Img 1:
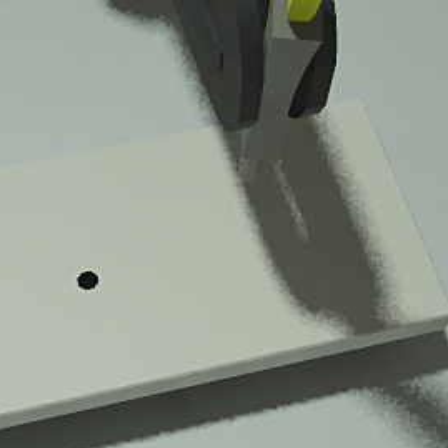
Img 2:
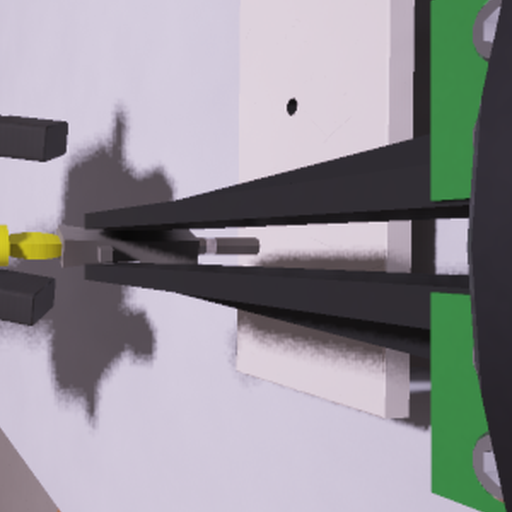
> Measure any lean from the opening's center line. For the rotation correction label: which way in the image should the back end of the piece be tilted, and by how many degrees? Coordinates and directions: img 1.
Left, 2°
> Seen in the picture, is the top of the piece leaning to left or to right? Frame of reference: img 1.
right
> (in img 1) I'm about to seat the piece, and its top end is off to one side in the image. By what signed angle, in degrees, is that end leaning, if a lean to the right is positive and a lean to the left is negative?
2°
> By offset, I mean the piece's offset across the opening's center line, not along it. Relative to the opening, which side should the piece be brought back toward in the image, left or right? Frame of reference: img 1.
Left
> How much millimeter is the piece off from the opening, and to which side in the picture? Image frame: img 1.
27.8 mm to the right
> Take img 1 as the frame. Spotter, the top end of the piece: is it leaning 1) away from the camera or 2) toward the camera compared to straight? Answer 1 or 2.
2
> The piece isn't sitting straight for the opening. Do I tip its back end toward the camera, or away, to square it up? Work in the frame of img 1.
Away
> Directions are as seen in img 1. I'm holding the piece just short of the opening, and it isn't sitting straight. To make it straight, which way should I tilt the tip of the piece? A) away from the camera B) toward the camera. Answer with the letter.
B
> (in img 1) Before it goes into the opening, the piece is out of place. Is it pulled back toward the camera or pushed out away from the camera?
Pushed out
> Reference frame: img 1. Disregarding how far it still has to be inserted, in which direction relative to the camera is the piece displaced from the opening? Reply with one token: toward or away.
away
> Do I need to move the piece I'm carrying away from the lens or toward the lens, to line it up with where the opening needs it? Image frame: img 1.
I need to move it toward the lens.
